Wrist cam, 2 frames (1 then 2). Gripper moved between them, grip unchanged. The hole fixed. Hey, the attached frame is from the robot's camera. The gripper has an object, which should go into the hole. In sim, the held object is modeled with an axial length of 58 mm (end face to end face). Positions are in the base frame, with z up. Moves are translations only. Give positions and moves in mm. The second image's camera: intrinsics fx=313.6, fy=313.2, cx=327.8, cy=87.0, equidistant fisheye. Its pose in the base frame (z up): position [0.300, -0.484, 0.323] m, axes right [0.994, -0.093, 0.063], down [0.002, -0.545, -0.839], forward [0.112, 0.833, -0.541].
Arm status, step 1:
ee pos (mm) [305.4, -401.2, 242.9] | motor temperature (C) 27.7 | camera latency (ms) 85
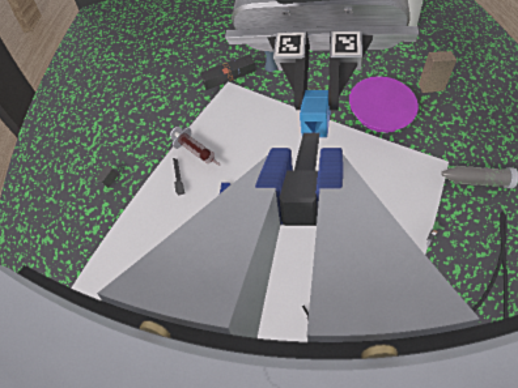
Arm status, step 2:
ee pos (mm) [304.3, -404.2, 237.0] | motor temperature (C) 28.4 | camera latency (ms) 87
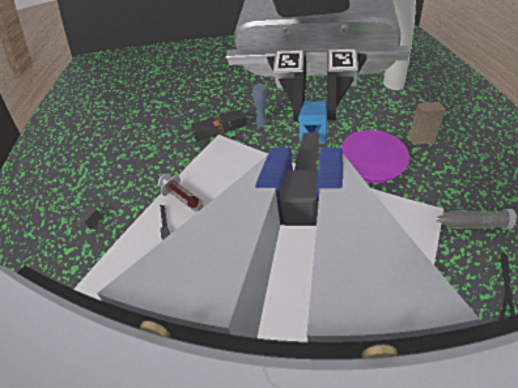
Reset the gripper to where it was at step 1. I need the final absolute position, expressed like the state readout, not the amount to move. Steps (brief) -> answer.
Now at [304.3, -404.2, 237.0]
Move by [1.1, 3.0, 5.9]
x: 304.3 + 1.1 = 305.4
y: -404.2 + 3.0 = -401.2
z: 237.0 + 5.9 = 242.9
So: [305.4, -401.2, 242.9]

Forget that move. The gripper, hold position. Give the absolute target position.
[304.3, -404.2, 237.0]
